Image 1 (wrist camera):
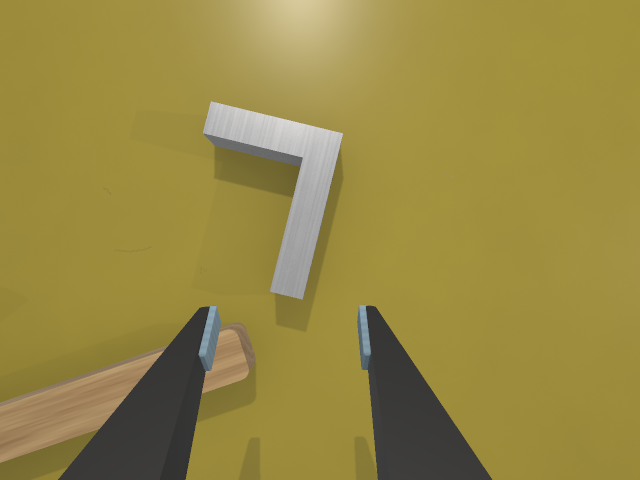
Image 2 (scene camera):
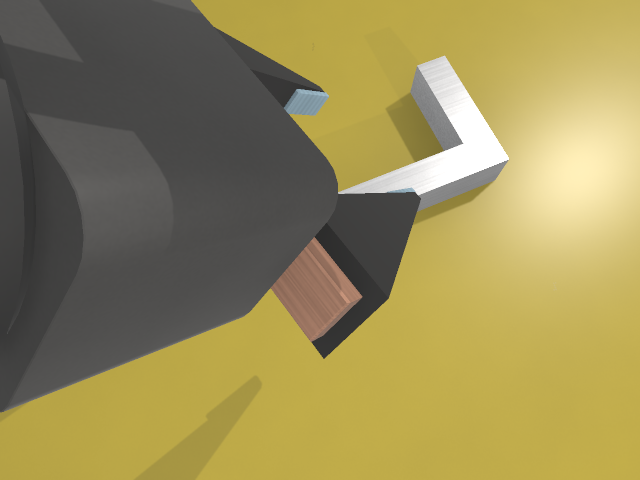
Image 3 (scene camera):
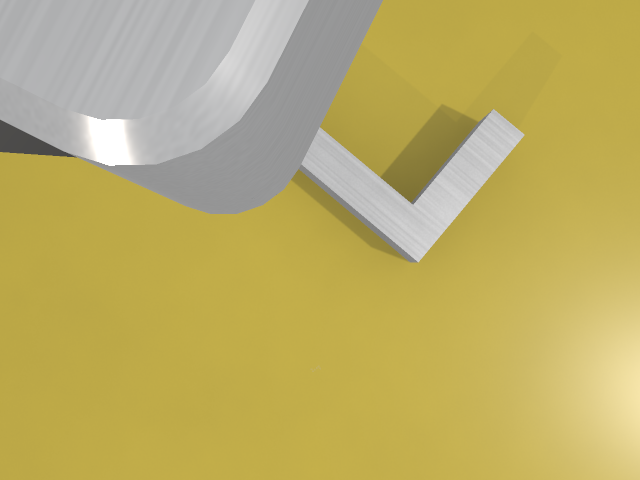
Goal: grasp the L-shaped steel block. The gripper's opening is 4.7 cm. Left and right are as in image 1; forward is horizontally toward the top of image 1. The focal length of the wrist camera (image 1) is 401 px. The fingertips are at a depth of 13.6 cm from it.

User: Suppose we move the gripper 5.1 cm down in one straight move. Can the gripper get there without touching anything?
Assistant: Yes.

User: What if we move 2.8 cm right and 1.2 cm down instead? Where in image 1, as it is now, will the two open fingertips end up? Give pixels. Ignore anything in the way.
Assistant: (304, 308) and (431, 308)

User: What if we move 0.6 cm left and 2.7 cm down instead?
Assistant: (221, 303) and (337, 303)

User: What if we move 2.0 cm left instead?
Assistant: (160, 313) and (299, 312)

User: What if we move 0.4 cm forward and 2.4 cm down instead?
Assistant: (234, 294) and (351, 293)

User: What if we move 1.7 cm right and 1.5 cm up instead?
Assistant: (265, 320) and (420, 319)

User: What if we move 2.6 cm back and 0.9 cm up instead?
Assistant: (211, 401) and (360, 400)

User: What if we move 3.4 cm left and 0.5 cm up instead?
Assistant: (112, 315) and (256, 315)

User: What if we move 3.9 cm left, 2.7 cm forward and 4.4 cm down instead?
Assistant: (157, 238) and (261, 237)
